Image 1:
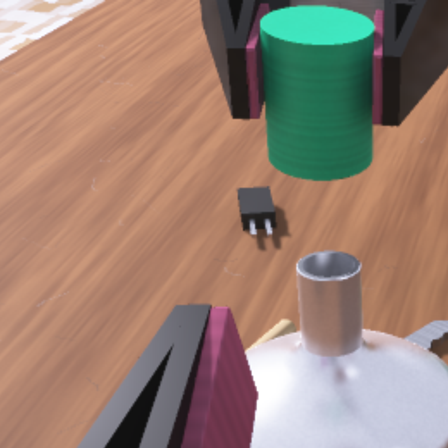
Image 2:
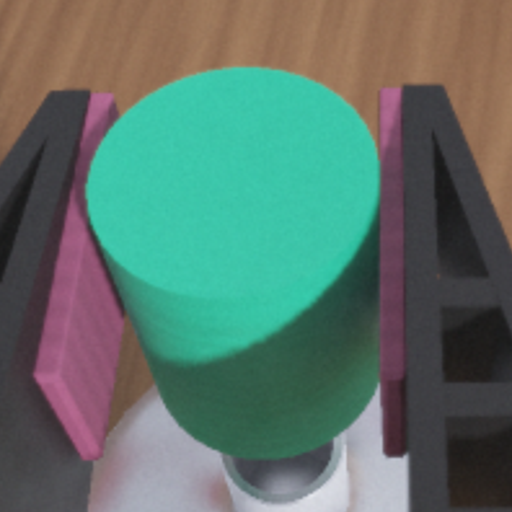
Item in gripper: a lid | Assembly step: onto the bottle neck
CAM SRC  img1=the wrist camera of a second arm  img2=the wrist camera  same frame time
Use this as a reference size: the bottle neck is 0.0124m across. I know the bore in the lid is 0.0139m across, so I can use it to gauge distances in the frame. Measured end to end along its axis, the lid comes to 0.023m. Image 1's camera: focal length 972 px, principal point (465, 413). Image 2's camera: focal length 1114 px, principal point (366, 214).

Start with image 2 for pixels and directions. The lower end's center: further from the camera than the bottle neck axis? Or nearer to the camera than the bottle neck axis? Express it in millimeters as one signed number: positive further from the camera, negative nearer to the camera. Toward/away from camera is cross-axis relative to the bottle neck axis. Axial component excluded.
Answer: -0.3

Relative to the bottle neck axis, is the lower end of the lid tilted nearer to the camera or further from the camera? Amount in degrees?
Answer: 5 degrees nearer

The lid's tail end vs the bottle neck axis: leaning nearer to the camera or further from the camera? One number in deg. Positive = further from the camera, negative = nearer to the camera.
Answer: +5
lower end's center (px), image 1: (320, 157)
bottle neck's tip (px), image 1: (328, 264)
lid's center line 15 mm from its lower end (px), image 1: (318, 75)
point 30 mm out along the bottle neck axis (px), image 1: (321, 109)
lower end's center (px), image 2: (270, 353)
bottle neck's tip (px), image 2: (281, 442)
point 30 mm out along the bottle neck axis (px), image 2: (255, 301)
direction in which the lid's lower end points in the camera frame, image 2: [0.03, 0.59, 0.81]
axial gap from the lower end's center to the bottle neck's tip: 21.3 mm
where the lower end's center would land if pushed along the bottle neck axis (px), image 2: (286, 444)
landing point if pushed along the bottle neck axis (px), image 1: (326, 264)

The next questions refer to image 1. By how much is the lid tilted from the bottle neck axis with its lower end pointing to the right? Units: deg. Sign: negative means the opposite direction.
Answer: -1

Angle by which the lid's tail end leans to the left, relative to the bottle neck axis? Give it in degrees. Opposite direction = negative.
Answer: -1
